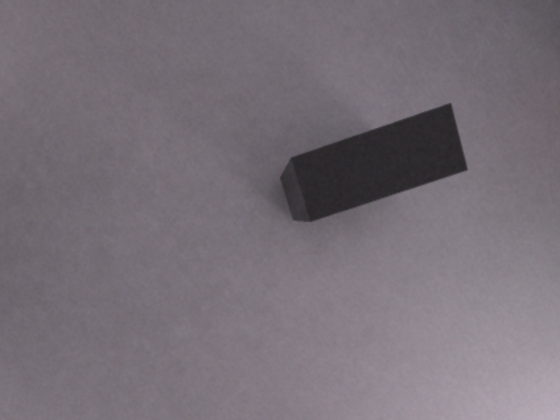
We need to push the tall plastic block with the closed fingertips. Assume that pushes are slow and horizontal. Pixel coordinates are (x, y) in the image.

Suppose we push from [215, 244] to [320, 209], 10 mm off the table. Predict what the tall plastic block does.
It slides, and turns counterclockwise by about 20° (seen from above).

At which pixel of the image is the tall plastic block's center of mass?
[354, 174]

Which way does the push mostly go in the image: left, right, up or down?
right
